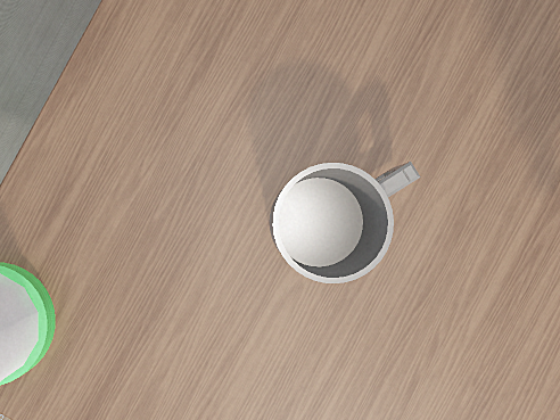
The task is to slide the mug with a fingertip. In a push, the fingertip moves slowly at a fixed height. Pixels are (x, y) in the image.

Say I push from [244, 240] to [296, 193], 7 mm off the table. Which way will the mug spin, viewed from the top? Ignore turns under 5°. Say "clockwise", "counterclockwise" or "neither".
clockwise
